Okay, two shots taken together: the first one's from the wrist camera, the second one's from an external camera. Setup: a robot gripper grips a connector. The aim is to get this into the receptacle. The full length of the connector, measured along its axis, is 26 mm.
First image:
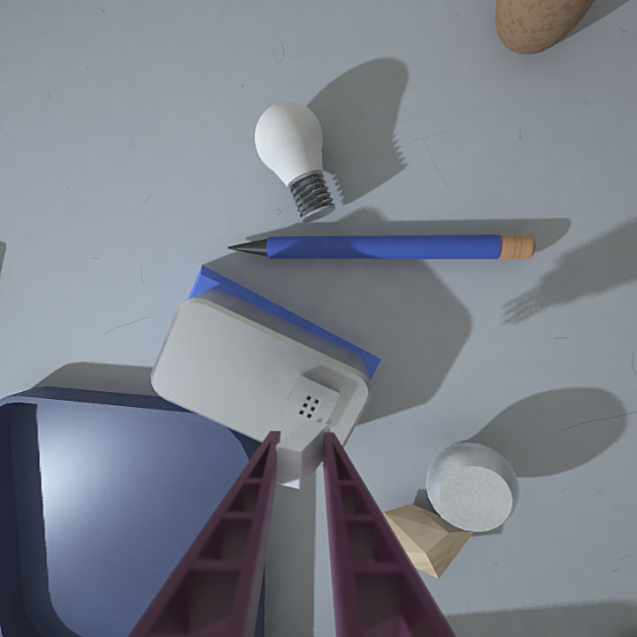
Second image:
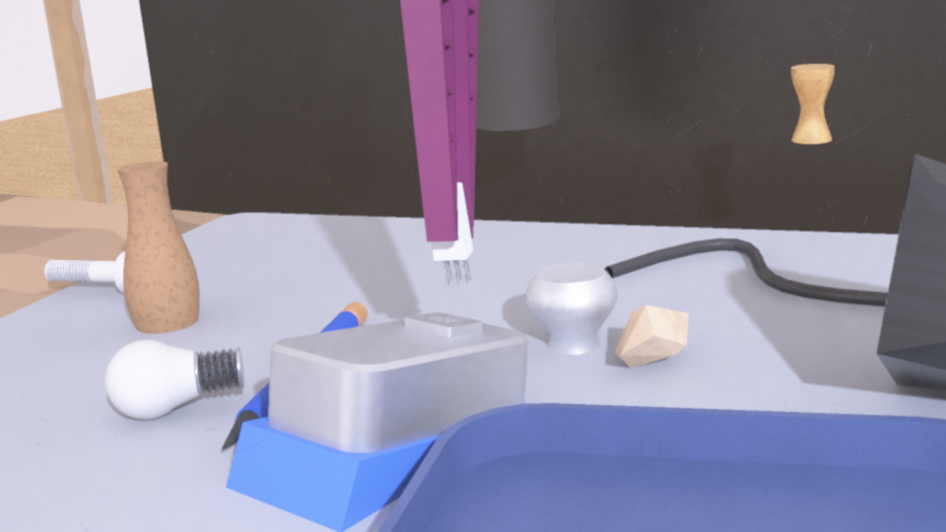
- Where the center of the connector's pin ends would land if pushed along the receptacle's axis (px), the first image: (325,414)
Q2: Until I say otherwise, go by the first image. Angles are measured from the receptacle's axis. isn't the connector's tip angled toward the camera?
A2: no
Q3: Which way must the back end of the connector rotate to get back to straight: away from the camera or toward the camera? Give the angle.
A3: Away from the camera, 7°
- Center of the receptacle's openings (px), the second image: (443,319)
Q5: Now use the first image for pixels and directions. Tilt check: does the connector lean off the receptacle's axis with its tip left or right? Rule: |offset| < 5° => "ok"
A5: Right
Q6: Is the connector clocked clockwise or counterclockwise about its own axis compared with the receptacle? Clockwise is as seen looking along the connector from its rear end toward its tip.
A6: Counterclockwise
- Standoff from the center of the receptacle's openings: 0.92 cm
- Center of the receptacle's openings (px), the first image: (309,407)
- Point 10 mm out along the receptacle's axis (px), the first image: (307,422)
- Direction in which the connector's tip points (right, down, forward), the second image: [0.15, 0.91, 0.39]
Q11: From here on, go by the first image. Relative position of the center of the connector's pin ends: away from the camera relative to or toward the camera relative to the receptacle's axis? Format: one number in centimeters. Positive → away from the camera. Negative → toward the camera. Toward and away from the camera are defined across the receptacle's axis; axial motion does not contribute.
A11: 0.18
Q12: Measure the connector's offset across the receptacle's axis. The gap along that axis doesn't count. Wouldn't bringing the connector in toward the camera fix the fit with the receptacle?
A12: Yes
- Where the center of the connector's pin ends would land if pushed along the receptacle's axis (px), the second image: (456,317)
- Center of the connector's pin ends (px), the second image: (458,281)
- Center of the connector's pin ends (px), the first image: (324,428)
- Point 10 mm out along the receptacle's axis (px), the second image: (445,280)
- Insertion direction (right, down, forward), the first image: [0.03, -0.21, 0.98]
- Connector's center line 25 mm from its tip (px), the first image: (289,465)
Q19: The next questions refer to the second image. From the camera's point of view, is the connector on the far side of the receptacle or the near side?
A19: The far side
